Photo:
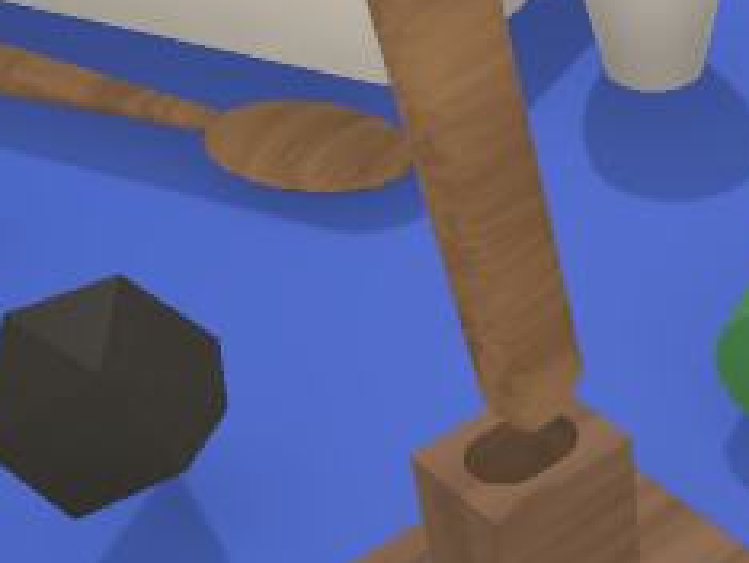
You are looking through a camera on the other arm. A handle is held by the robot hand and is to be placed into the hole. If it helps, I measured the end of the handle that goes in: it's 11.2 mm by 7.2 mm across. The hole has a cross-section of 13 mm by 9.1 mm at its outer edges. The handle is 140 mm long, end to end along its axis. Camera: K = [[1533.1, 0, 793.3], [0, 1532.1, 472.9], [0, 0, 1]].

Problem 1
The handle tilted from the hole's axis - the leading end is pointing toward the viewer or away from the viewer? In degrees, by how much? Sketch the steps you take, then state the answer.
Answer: Leading end at (540, 410)
30 mm back along its center line: (477, 165)
If it were straight, that would be at (509, 158)
The difference has a component of 2.2 px toward the viewer
At about 6.07 px/mm, that's 2.2 / 6.07 = 0.4 mm
Its tail end leans asin(0.4 / 30) = 1° that way, so its leading end points away from the viewer
Final answer: away, 1°
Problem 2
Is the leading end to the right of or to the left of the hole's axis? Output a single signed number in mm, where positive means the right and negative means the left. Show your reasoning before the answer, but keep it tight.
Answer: Leading end at (540, 410), hole at (521, 446)
Gap along the axis ≈ 6.9 mm
Pushed straight in, it lands at (546, 458)
Its miss has a component of 22.7 px to the right
Scale that way ≈ 9.51 px/mm
Offset = 22.7 / 9.51 = 2.4 mm
Final answer: 2.4
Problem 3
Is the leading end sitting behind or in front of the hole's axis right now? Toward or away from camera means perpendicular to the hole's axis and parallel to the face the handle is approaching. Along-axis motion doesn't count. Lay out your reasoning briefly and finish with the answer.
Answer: Leading end at (540, 410), hole at (521, 446)
Gap along the axis ≈ 6.9 mm
Pushed straight in, it lands at (546, 458)
Its miss has a component of 15.1 px toward the viewer
Scale that way ≈ 6.35 px/mm
Offset = 15.1 / 6.35 = 2.4 mm
Final answer: in front
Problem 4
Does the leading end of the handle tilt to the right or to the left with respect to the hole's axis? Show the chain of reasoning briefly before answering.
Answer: Leading end at (540, 410)
30 mm back along its center line: (477, 165)
If it were straight, that would be at (509, 158)
The difference has a component of 33.1 px to the left
At about 11.37 px/mm, that's 33.1 / 11.37 = 2.9 mm
Its tail end leans asin(2.9 / 30) = 6° that way, so its leading end points to the right
Final answer: right
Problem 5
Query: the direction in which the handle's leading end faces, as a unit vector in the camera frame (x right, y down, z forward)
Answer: [0.07, 0.70, 0.71]
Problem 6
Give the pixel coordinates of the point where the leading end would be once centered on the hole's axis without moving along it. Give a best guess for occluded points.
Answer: (515, 397)
